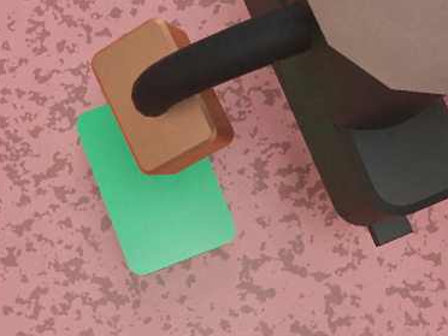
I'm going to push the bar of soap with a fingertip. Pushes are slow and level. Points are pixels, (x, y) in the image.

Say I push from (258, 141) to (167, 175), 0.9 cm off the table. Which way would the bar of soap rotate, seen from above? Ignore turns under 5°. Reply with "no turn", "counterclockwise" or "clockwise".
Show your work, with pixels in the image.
In the image, it goes mostly left.
The center of mass is at (156, 180).
The push's line passes through the center of mass.
Pushing left, through the center of mass, slides it with almost no turn.
Answer: no turn
